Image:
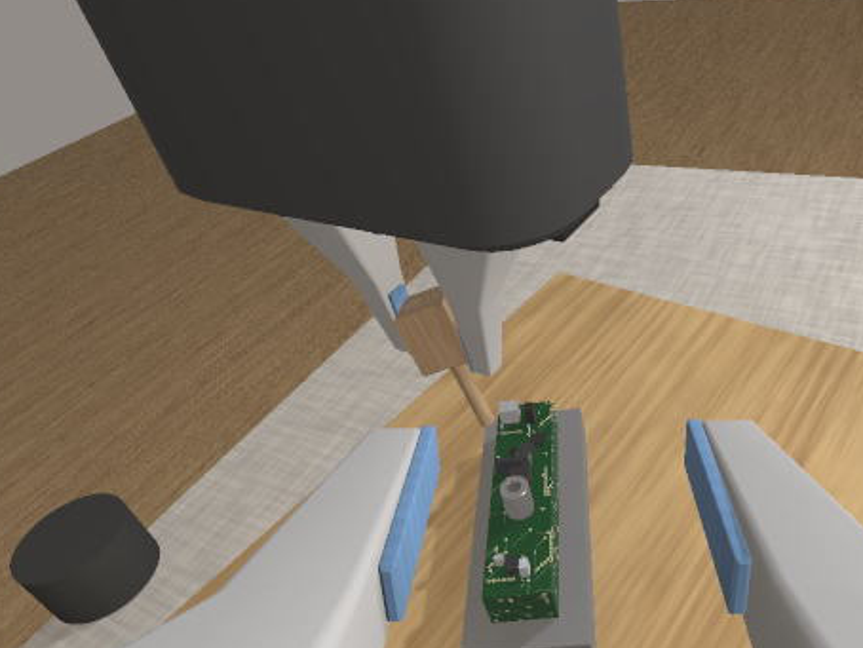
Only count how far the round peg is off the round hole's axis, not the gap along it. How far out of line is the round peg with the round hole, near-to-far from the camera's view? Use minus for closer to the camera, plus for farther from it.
-2.9 mm

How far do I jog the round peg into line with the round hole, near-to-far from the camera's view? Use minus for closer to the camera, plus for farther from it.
+2.9 mm

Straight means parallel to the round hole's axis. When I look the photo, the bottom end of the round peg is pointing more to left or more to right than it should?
right

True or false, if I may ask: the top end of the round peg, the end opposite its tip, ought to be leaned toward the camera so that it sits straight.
True

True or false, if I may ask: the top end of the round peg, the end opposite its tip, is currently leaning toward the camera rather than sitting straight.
False

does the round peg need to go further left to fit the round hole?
no

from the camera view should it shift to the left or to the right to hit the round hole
to the right

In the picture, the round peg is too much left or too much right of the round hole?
Too much left
